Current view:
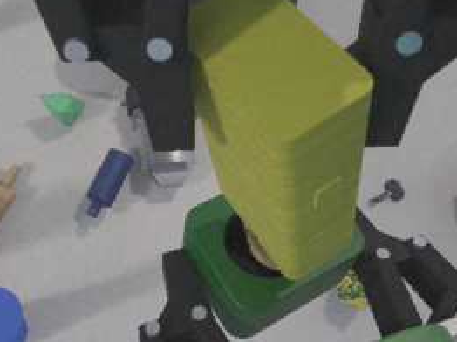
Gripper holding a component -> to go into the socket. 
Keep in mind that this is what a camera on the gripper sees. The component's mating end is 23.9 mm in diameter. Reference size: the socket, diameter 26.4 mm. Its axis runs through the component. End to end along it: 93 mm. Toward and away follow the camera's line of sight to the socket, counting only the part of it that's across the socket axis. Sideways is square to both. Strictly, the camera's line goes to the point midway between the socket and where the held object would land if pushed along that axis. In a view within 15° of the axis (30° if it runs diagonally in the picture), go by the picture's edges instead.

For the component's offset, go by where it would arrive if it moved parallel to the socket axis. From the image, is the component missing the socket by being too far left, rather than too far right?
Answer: No
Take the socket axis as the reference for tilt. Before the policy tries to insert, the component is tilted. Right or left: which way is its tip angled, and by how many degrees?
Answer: Right, 11 degrees
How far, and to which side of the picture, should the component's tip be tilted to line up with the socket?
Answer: 11° to the left
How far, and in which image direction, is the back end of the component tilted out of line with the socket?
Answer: 11° to the left
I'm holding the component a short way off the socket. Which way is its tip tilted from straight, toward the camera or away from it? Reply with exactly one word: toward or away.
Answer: away
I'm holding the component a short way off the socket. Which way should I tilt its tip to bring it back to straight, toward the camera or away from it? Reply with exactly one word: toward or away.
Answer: toward
